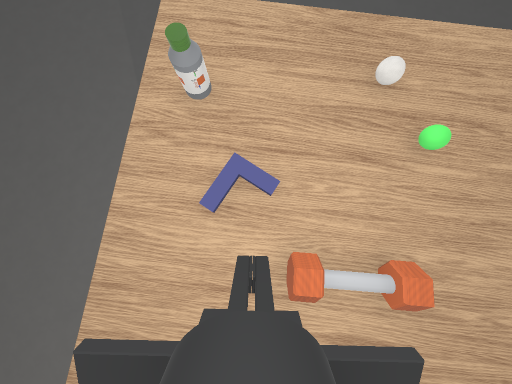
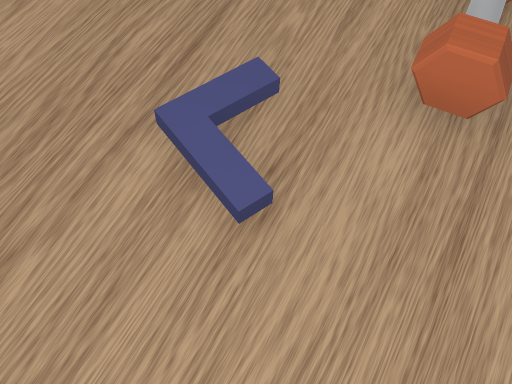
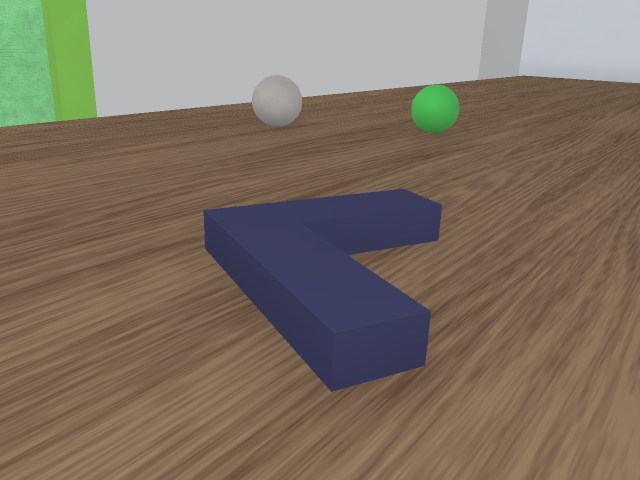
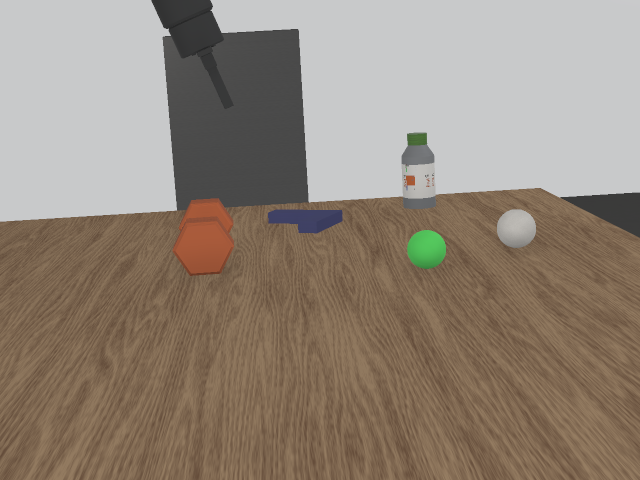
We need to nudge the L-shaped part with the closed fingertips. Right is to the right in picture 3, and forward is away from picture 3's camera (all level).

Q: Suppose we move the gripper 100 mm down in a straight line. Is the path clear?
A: Yes
